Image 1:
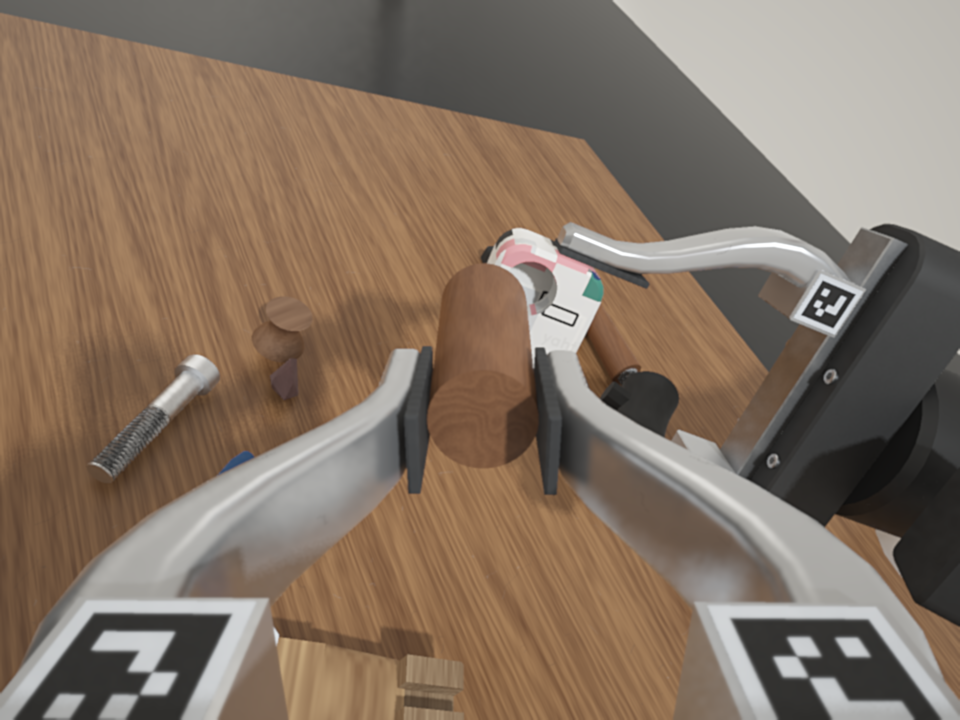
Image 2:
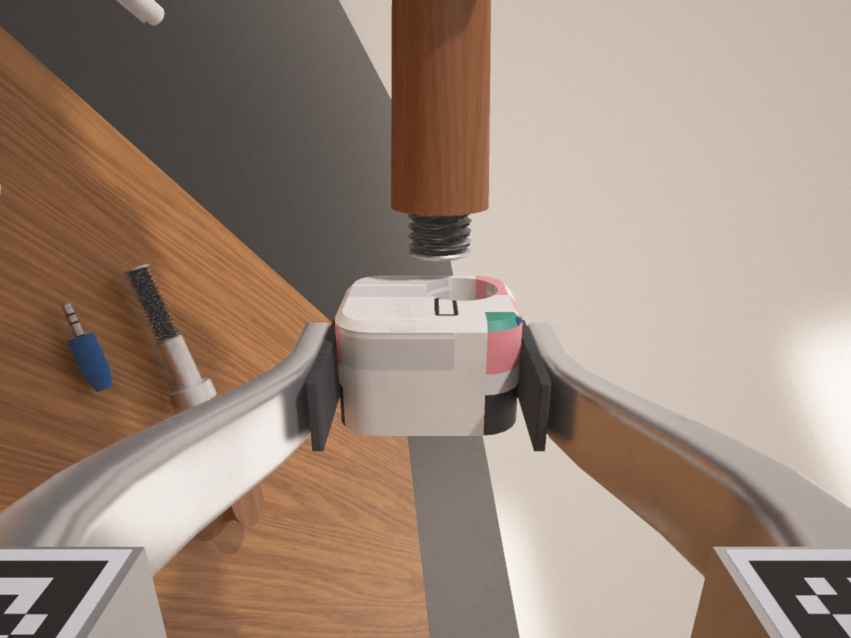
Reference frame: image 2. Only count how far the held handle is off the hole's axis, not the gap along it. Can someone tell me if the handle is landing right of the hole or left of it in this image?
It's landing left of it.
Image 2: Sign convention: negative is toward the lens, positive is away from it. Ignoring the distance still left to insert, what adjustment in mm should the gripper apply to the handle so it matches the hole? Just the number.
-12.6
